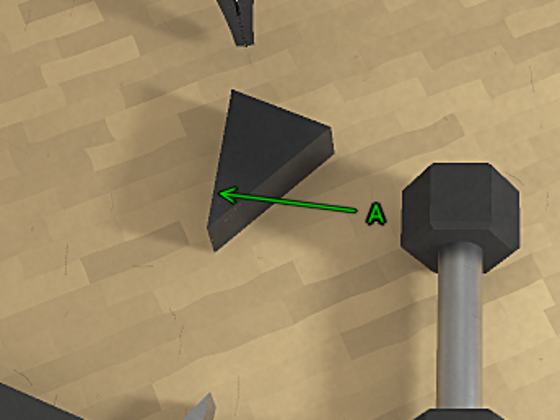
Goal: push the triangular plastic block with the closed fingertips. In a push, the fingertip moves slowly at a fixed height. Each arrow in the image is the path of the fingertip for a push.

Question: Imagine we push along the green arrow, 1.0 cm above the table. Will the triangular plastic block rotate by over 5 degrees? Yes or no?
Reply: Yes
